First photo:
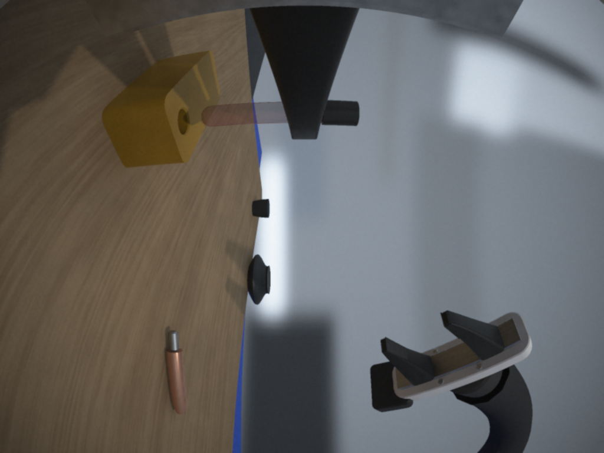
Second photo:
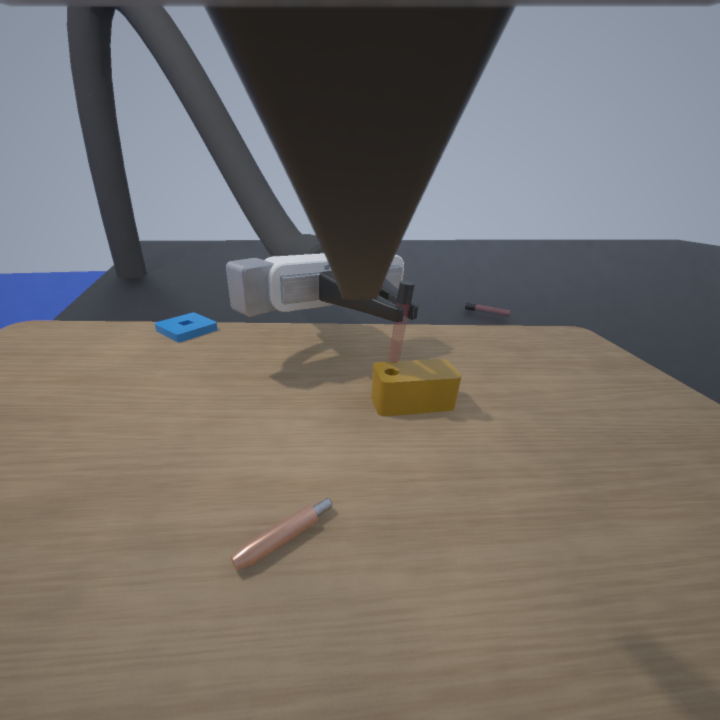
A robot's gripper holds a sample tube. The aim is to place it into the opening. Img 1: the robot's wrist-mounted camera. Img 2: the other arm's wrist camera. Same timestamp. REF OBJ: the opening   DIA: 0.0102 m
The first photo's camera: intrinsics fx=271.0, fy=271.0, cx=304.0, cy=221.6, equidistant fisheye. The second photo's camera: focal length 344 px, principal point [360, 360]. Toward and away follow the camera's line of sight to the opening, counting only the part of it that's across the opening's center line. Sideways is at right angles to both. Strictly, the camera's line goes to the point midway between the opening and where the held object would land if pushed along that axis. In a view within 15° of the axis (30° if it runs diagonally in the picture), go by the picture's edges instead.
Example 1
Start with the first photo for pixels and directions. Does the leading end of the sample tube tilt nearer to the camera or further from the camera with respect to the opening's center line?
nearer
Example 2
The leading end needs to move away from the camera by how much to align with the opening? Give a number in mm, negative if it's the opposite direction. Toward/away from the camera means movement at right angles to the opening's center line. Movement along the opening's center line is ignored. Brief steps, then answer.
The first photo: leading end at [201, 117], opening at [184, 121]
The second photo: leading end at [393, 362], opening at [391, 371]
Let g be the gap along the axis, d the offset away from the first photo's camera, and s the offset downward in the first photo
s ≈ -1.0 mm
In the first photo it looks 7.0 mm out along the axis: 0.91 g + 0.42 d = 7.0
In the second photo it looks 0.6 mm across the axis (right is positive): 0.99 d - 0.16 s = 0.6
Solving: g = 7.5 mm, d = 0.4 mm
Final answer: -0.4
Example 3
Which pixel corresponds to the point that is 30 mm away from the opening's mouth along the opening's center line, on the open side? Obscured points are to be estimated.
[259, 115]
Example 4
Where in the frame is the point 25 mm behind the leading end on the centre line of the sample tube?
[266, 112]
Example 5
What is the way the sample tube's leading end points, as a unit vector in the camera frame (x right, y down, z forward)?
[-1.00, 0.02, -0.05]
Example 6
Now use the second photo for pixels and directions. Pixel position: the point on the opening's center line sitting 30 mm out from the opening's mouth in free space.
[395, 333]
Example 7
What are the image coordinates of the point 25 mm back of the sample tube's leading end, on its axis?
[398, 330]
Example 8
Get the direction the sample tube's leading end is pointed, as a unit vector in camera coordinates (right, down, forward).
[-0.10, 0.87, 0.48]
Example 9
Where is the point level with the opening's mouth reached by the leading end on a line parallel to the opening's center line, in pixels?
[392, 371]
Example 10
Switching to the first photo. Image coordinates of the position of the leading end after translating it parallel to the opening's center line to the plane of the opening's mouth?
[184, 119]
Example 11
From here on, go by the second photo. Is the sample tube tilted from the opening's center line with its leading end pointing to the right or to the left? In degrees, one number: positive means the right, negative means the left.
-3
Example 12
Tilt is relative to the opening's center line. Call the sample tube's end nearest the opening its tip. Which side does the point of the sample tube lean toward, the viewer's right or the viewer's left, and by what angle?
The viewer's left, 3°
